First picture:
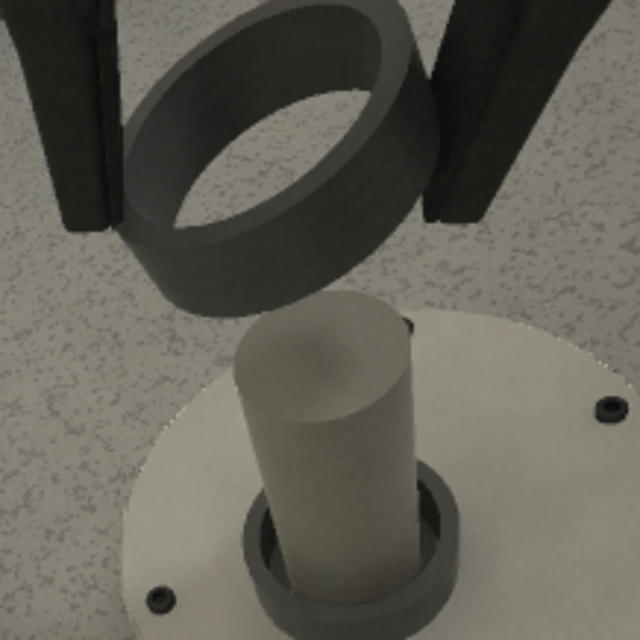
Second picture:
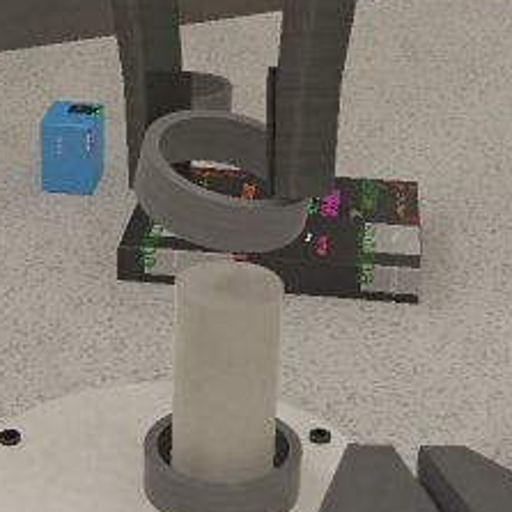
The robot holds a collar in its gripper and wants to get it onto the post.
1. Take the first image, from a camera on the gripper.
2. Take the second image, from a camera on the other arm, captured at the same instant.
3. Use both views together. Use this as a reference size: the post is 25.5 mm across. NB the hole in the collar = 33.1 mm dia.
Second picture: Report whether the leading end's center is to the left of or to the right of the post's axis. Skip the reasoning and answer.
left
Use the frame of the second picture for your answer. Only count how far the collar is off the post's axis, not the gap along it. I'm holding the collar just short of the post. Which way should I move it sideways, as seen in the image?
Right.
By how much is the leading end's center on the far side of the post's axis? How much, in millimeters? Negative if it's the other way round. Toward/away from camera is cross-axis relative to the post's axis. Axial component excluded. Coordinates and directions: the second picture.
-4.9
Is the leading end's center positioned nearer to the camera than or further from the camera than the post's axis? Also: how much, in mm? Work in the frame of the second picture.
nearer, 4.9 mm
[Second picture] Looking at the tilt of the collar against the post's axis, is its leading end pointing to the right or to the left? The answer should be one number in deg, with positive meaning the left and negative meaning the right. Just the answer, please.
+12
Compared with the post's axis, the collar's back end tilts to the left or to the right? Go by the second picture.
right
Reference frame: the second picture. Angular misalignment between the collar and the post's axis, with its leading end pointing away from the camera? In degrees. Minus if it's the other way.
+9
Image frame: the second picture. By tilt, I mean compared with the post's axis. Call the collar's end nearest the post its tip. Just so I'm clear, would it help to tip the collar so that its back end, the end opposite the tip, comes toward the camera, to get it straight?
No
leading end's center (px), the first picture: (284, 192)
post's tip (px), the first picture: (319, 353)
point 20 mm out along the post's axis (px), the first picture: (301, 239)
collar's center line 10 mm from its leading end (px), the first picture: (251, 127)
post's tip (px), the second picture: (229, 283)
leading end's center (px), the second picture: (219, 201)
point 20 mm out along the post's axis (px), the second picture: (232, 205)
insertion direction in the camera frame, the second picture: [-0.01, 0.90, 0.43]
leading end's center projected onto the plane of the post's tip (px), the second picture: (216, 292)
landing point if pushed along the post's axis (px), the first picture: (307, 328)
